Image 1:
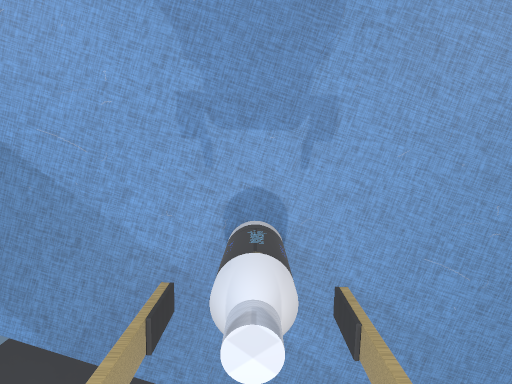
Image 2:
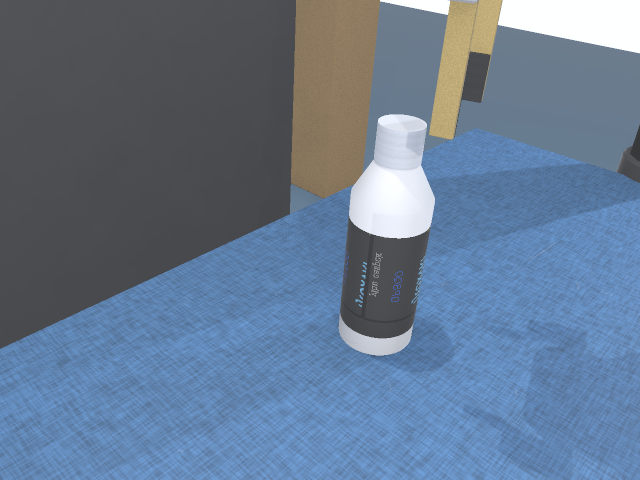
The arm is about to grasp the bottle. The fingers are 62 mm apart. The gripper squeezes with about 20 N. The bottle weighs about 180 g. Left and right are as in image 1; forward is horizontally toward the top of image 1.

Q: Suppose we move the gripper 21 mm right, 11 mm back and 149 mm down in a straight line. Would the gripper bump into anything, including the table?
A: Yes
